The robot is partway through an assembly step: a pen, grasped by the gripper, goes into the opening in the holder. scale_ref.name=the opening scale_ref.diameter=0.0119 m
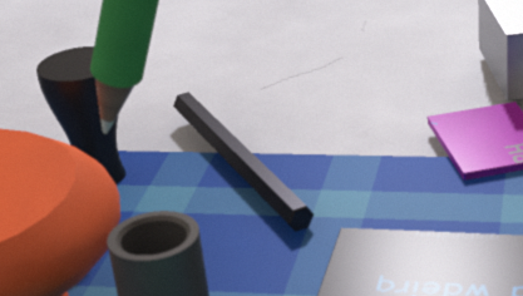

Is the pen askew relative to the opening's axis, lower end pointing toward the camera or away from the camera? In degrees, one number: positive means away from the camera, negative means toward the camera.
14
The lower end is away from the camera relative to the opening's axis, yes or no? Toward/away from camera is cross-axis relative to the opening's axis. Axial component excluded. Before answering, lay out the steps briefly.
Lower end at (105, 131), opening at (153, 234)
Gap along the axis ≈ 22.6 mm
Pushed straight in, it lands at (126, 246)
Its miss has a component of 6.3 px toward the camera
Scale that way ≈ 2.93 px/mm
Offset = 6.3 / 2.93 = 2.2 mm
=> No
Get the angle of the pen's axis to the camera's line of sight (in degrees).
52°
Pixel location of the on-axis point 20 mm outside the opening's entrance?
(135, 135)
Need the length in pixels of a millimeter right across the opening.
5.7
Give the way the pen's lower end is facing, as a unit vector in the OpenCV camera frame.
[-0.26, 0.75, 0.61]
